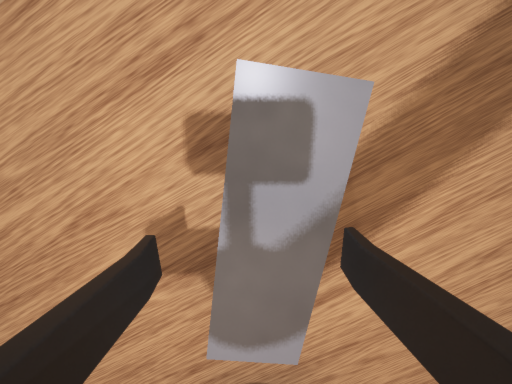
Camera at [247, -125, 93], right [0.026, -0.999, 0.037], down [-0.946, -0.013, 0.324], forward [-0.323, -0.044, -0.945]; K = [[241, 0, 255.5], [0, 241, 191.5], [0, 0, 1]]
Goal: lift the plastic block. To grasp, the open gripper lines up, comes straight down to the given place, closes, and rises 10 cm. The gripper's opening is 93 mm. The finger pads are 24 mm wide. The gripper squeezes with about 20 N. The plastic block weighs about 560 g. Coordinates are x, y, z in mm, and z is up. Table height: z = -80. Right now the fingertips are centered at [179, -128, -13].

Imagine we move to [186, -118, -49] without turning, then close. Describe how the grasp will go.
A finger hits the plastic block on the way in.
